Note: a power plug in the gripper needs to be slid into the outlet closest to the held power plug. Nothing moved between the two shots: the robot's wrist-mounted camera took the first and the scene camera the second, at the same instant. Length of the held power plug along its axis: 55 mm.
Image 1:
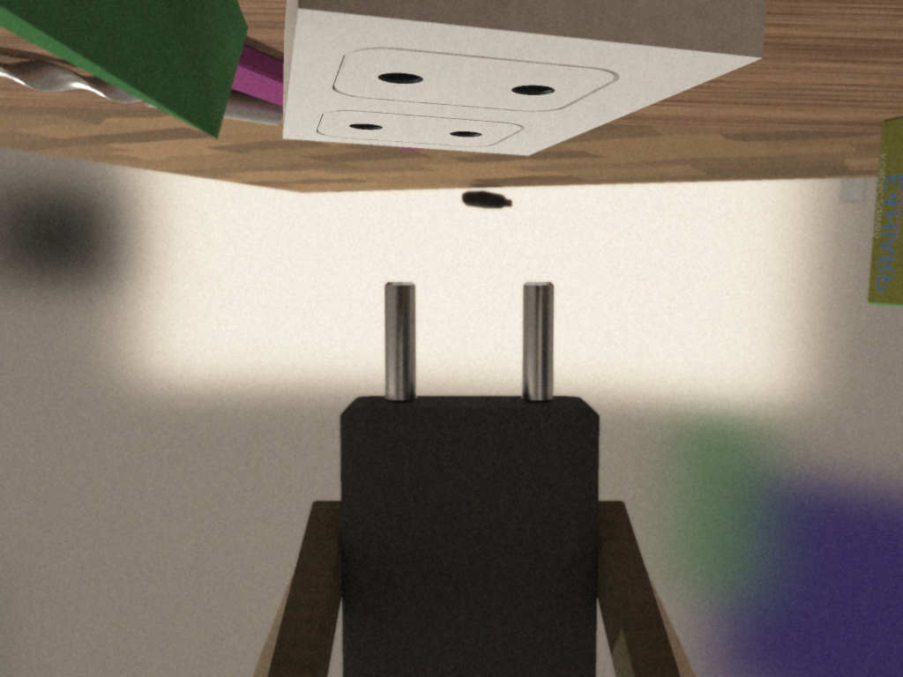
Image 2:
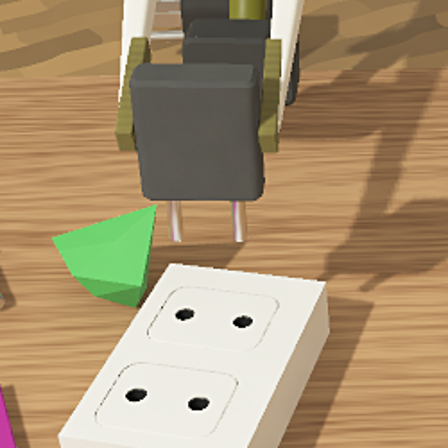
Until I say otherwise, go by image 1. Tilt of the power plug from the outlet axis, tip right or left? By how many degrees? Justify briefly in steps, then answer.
Tip at (469, 281)
50 mm back along its center line: (468, 635)
If it were straight, that would be at (457, 632)
The difference has a component of 11.7 px right
At about 7.03 px/mm, that's 11.7 / 7.03 = 1.7 mm
Its back end leans asin(1.7 / 50) = 2° that way, so its tip points left
Final answer: Left, 2°
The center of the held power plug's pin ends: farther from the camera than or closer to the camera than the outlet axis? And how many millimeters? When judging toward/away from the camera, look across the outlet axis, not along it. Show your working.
Image 1: tip at (469, 281), outlet at (468, 84)
Image 2: tip at (208, 238), outlet at (213, 318)
Let g be the gap along the axis, d the offset away from image 1's camera, and s the offset to the right in image 1
s ≈ 1.1 mm
In image 1 it looks 25.7 mm out along the axis: 0.97 g + 0.22 d = 25.7
In image 2 it looks 23.8 mm out along the axis: 0.8 g - 0.59 d - 0.11 s = 23.8
Solving: g = 27.3 mm, d = -3.5 mm
Final answer: Closer, 3.5 mm
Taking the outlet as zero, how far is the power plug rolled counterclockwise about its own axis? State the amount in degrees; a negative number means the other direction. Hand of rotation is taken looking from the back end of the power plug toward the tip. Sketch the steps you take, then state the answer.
Across its tip, its midline runs from (384, 281) to (553, 281)
Matched to the outlet, that would run from (385, 281) to (549, 281)
So it's rolled about 13° counterclockwise
Final answer: 13
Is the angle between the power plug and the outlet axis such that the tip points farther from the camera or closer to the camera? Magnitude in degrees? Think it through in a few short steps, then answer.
Tip at (469, 281)
50 mm back along its center line: (468, 635)
If it were straight, that would be at (457, 632)
The difference has a component of 2.5 px closer to the camera
At about 3.24 px/mm, that's 2.5 / 3.24 = 0.8 mm
Its back end leans asin(0.8 / 50) = 1° that way, so its tip points farther from the camera
Final answer: Farther, 1°
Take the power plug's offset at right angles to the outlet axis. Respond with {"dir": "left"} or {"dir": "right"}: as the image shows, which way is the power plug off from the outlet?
{"dir": "right"}
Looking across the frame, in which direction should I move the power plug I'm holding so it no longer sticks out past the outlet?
To the left.
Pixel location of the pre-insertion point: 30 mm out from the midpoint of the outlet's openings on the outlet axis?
(460, 300)
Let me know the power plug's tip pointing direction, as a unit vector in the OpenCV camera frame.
[0.00, -1.00, -0.07]
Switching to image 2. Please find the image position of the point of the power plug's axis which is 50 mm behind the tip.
(195, 88)
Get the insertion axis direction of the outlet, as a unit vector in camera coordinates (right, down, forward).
[0.01, 0.81, 0.58]
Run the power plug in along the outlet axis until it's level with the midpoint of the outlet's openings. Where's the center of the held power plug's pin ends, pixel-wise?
(218, 310)
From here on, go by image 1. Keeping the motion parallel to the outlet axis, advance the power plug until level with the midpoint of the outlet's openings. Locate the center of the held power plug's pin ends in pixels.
(476, 78)
